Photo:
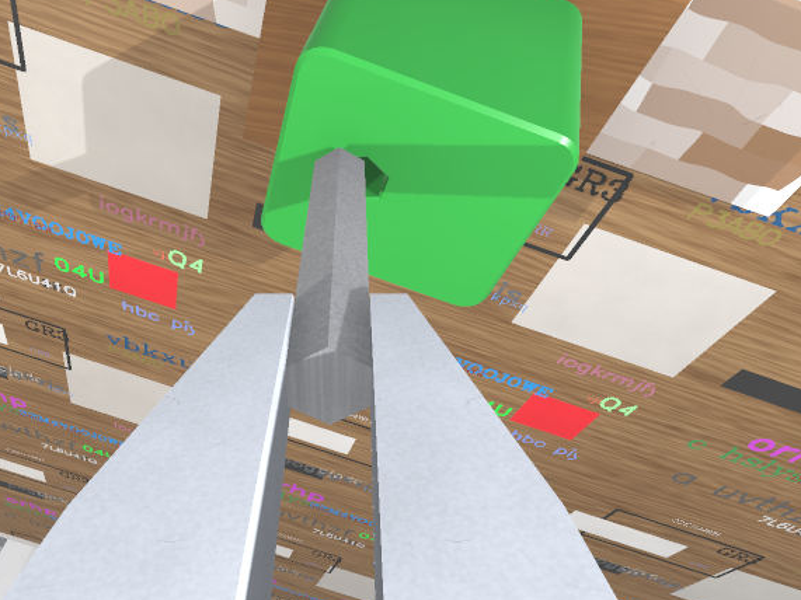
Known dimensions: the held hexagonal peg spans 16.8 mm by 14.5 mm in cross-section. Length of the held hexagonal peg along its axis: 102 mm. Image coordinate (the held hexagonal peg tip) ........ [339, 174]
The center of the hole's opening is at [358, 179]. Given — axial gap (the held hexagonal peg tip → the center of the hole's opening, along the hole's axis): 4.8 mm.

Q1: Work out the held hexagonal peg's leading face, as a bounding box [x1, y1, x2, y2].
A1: [314, 148, 364, 199]

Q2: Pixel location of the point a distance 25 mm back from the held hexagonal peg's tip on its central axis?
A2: [338, 208]

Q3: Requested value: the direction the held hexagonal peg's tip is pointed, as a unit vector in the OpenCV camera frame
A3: [0.00, -0.53, 0.85]

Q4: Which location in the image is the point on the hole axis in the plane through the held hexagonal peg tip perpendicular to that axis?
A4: [355, 190]

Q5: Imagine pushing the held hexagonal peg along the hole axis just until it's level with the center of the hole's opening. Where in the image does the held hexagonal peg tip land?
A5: [343, 164]

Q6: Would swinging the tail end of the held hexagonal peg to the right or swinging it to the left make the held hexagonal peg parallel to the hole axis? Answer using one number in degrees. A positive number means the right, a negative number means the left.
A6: -6.4

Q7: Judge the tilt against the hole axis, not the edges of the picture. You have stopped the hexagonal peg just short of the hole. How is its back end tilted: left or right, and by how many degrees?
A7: Right, 6.4°

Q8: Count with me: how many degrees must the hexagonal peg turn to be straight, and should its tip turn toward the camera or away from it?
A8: 21.4 degrees, toward the camera.

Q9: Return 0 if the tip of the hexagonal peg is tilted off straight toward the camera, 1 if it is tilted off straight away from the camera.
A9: 1

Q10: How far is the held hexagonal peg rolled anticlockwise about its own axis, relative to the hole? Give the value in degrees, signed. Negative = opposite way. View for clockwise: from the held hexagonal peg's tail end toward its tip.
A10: 17.3

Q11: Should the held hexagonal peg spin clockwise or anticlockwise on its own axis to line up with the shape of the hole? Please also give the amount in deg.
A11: 17.3° clockwise

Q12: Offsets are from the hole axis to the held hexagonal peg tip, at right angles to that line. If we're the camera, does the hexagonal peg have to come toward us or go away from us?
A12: away from us
